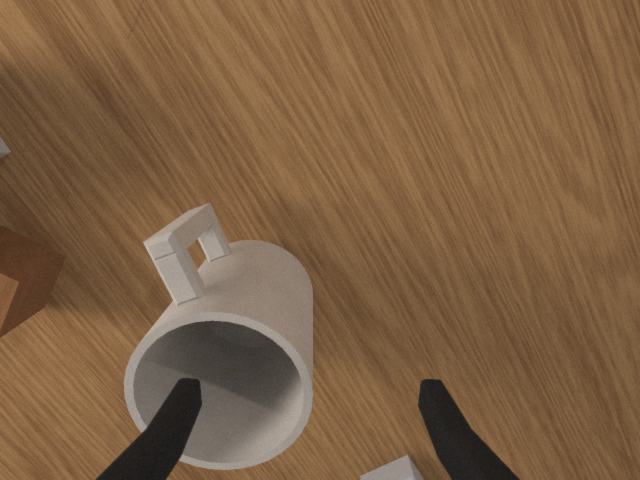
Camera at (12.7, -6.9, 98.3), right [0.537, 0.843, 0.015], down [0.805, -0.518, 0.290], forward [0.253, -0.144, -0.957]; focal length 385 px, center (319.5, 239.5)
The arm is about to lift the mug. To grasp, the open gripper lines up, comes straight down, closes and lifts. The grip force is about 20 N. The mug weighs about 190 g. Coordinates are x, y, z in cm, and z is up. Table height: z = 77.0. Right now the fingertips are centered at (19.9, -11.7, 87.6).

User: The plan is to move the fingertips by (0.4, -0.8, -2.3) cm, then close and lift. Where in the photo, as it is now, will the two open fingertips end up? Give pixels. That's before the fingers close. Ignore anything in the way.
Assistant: (206, 370) and (389, 371)

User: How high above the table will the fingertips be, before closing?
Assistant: 8.3 cm

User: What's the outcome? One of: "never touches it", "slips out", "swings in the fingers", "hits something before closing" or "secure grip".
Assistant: secure grip

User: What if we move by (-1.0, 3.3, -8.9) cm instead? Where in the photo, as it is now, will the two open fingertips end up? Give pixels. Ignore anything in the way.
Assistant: (286, 239) and (421, 240)

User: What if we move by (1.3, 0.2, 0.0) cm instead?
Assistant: (229, 419) and (442, 419)
